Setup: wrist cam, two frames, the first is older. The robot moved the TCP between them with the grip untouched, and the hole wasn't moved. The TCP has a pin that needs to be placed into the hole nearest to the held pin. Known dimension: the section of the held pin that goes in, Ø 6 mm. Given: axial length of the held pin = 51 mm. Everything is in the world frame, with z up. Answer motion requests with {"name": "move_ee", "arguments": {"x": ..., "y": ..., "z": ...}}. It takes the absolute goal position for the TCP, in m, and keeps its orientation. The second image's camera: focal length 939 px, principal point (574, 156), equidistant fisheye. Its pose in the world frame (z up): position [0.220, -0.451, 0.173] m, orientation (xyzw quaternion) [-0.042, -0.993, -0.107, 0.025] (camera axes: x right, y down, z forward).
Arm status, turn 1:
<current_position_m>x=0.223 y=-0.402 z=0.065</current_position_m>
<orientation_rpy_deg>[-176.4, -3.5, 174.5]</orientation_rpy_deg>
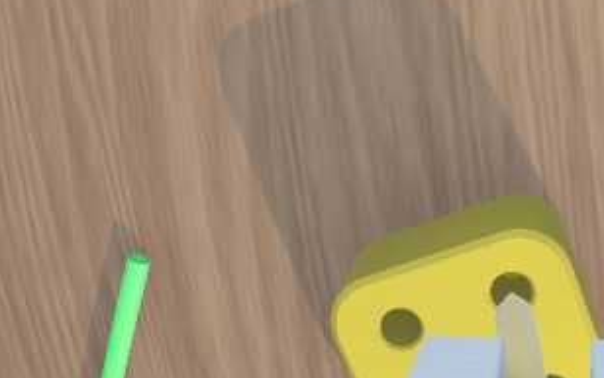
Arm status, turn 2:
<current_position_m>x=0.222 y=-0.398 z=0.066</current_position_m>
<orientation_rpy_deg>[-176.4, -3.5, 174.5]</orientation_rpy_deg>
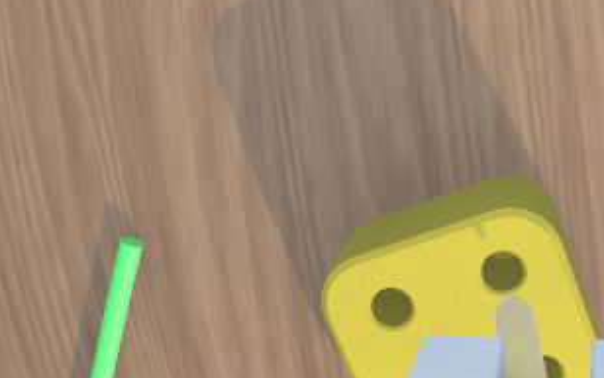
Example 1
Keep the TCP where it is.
{"name": "move_ee", "arguments": {"x": 0.222, "y": -0.398, "z": 0.066}}
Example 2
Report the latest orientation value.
[-176.4, -3.5, 174.5]
